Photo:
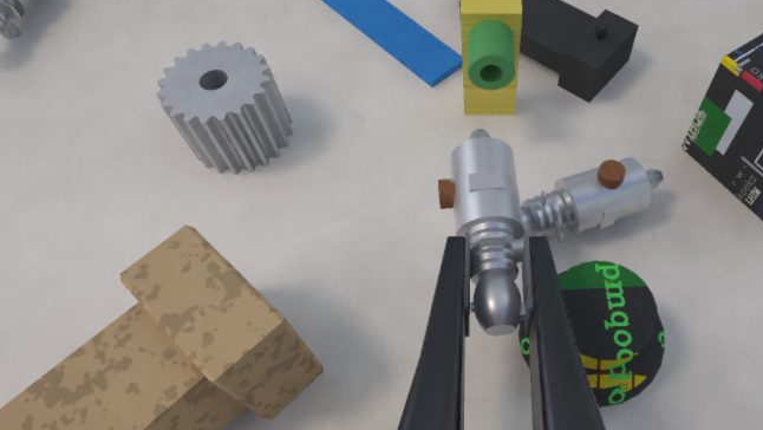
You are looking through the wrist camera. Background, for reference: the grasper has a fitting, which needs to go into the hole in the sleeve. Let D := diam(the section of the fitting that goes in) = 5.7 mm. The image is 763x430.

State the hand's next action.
Swing the fitting's rear end 5° left, pivoting on its tip. Shift the fitting 3 mm right. Then guide it straight in.
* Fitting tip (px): (479, 133)
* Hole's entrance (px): (491, 73)
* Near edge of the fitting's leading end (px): (478, 128)
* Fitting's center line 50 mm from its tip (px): (498, 317)
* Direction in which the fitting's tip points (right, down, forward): [-0.09, -0.89, 0.46]
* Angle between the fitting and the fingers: 9°
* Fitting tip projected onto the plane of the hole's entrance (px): (479, 73)
